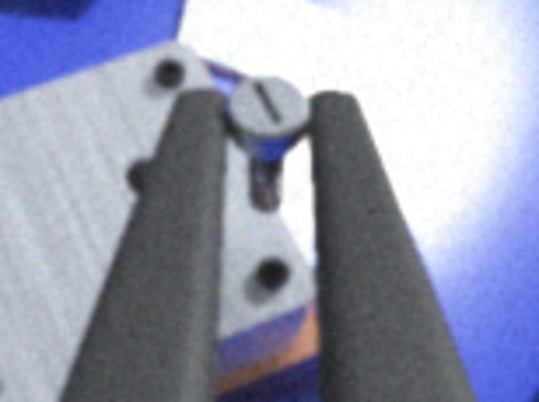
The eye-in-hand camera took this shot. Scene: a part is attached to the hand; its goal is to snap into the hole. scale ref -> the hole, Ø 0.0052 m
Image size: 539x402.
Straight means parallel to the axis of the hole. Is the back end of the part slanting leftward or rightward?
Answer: It slants leftward.
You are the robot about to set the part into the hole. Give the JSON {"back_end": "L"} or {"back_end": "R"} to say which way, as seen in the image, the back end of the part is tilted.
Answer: {"back_end": "L"}
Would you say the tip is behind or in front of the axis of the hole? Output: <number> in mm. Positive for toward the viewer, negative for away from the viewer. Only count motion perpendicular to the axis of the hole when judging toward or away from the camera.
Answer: 6.5
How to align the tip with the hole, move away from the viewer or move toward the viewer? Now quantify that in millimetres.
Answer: away, 6.5 mm
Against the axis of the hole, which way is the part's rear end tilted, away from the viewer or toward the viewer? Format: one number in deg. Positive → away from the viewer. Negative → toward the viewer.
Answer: 4
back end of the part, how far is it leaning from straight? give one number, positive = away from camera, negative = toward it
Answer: +4°
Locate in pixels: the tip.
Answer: [267, 198]
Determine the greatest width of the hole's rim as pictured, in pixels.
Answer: 37 px
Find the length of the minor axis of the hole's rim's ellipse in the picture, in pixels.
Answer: 33 px
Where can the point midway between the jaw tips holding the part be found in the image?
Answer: [267, 112]
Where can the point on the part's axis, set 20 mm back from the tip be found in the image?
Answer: [267, 109]
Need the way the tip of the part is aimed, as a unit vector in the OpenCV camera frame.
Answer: [0.00, 0.61, 0.79]
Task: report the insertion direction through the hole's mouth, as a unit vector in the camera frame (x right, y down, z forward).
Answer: [-0.10, 0.55, 0.83]
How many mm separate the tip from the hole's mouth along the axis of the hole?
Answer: 11.0 mm
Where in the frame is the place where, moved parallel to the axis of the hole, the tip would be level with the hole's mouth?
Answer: [259, 234]
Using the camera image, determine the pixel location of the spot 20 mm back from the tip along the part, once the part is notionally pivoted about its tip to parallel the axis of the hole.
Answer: [284, 122]
